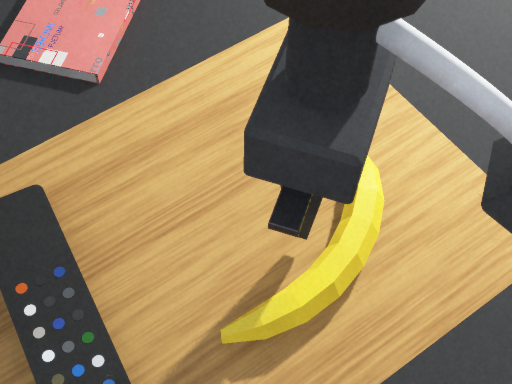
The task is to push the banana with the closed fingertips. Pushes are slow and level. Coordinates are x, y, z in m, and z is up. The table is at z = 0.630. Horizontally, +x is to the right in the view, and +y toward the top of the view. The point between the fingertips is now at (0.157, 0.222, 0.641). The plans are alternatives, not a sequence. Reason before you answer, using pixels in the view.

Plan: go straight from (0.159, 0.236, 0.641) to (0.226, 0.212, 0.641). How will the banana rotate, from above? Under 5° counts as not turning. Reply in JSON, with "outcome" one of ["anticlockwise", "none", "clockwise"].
Center of mass: (332, 250)
Path: (304, 214) to (410, 247)
Looking along the push, its line passes 0.019 m left of the center of mass.
Pushing on the left turns it clockwise.
Answer: {"outcome": "clockwise"}

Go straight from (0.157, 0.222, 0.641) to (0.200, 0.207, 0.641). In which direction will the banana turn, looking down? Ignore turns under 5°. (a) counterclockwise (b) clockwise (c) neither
Center of mass: (332, 250)
Path: (302, 233) to (370, 254)
Looking along the push, its line passes 0.005 m left of the center of mass.
Pushing on the left turns it clockwise.
Answer: b
